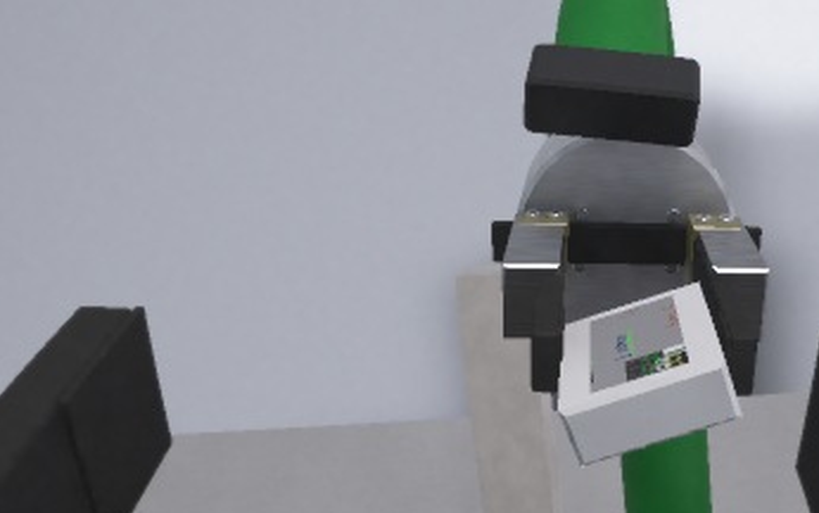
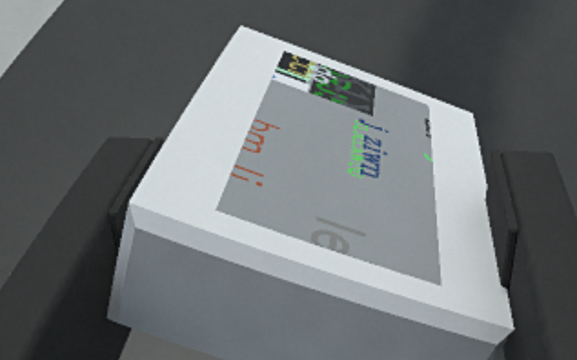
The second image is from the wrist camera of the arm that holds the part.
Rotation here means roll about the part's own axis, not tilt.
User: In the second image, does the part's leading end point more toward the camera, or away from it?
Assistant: Away

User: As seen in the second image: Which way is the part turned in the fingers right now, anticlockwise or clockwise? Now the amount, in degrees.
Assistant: 20° clockwise

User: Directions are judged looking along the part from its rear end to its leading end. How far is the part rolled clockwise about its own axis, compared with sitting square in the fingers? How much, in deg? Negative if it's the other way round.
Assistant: +20
